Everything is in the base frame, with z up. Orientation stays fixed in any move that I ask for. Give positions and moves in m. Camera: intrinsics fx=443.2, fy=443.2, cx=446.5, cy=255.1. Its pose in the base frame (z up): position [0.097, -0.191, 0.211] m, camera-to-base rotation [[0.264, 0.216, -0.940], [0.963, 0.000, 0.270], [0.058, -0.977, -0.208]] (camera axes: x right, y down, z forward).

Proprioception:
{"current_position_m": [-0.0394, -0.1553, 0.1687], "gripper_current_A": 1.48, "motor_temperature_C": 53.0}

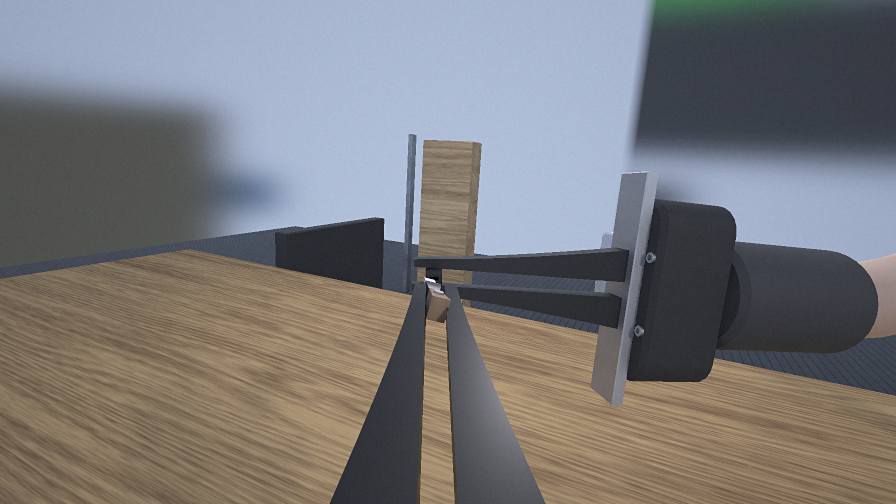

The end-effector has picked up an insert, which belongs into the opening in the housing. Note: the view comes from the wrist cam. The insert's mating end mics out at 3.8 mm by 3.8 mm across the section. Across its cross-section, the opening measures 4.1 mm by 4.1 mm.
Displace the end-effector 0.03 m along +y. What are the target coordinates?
[-0.0394, -0.1253, 0.1687]
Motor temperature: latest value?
53.0 C
